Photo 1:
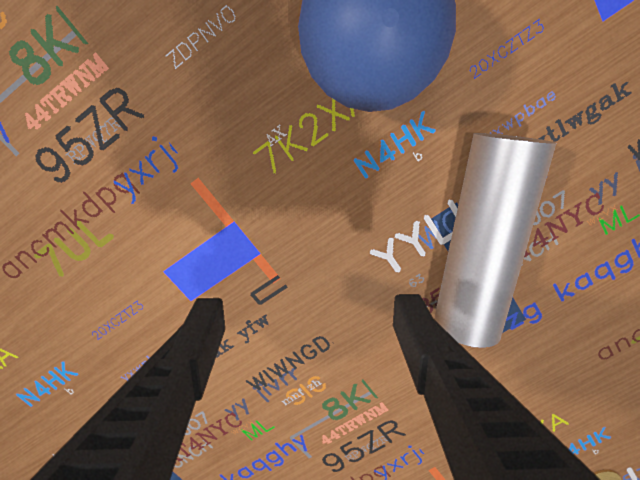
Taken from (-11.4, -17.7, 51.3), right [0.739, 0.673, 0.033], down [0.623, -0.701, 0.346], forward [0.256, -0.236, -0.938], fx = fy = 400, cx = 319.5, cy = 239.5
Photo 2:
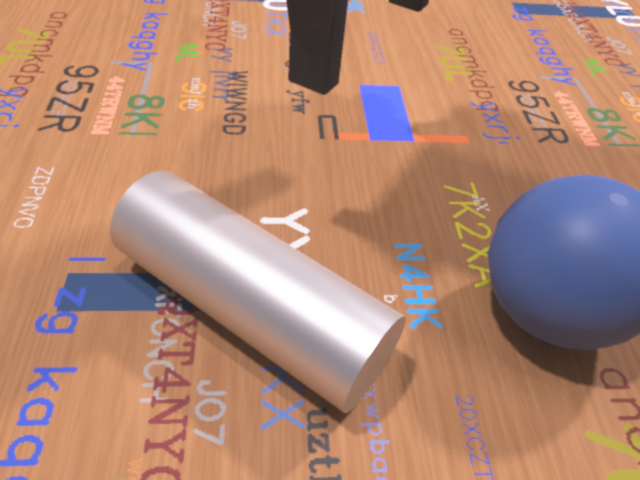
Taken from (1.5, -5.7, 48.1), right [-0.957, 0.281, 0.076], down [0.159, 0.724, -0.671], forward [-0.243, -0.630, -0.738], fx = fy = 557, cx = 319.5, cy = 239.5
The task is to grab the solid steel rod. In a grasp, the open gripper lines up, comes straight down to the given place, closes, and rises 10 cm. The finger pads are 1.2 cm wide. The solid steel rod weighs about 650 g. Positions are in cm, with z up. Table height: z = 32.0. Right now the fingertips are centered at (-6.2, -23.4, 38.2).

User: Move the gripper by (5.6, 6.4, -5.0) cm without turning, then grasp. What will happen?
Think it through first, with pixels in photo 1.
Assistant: Open fingertips: (418, 240) and (545, 238)
Their height above the table: 1.2 cm
Way in: clear.
The fingers overlap it by 2.1 cm from their tips.
Width at the pads: 3.3 cm
Once gripped, the pads press on it about 5° from head-on.
Weight: about 650 g
Center of mass: (487, 241), 0.1 cm horizontally from the middle of where it's gripped
The pads can hold that.
Answer: It's held firmly, and lifts cleanly.

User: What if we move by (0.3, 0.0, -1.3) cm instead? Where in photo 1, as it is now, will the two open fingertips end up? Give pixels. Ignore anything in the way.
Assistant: (237, 301) and (392, 298)

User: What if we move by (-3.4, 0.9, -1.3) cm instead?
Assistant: (174, 229) and (341, 226)

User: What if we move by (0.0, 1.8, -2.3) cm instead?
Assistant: (262, 256) and (413, 254)

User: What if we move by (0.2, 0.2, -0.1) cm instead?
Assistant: (232, 314) and (400, 310)
